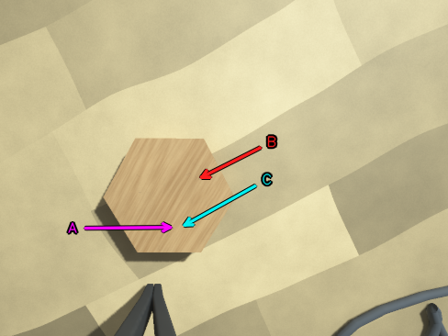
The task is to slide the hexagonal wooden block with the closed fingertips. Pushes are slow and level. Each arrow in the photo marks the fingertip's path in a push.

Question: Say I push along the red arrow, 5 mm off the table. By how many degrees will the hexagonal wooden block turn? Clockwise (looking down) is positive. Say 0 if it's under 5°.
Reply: 0
